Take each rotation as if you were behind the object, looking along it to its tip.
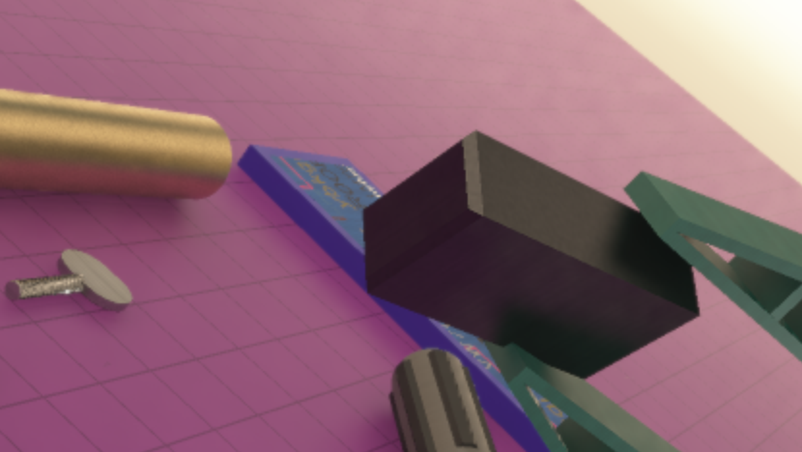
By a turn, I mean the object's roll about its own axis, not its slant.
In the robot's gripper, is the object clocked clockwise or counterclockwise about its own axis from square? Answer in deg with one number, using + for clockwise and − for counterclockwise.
-26
